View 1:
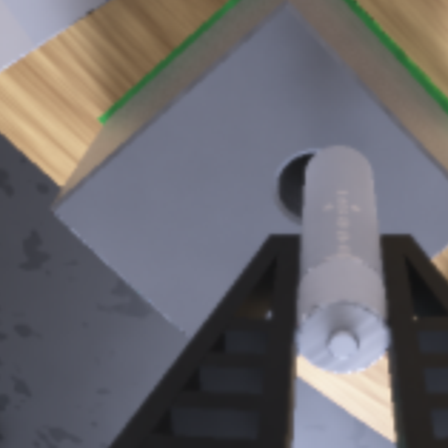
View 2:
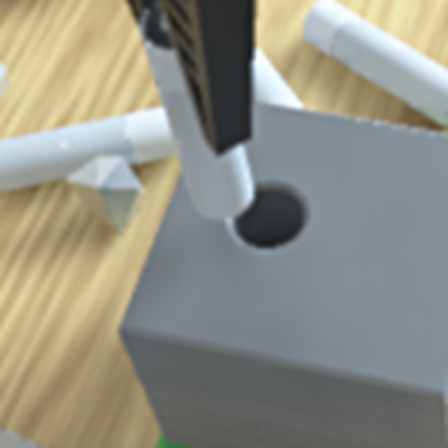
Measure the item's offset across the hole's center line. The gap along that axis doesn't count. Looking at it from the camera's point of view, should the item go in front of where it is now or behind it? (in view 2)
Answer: front
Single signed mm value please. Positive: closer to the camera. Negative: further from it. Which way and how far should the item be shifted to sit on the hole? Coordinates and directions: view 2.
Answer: 2
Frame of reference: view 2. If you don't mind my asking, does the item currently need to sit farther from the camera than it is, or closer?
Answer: closer
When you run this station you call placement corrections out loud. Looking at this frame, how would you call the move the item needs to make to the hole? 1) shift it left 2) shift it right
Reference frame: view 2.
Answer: 2
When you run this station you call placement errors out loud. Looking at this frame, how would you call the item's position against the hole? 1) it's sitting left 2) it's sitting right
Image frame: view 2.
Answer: 1
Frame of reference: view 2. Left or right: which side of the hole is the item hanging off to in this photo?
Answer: left
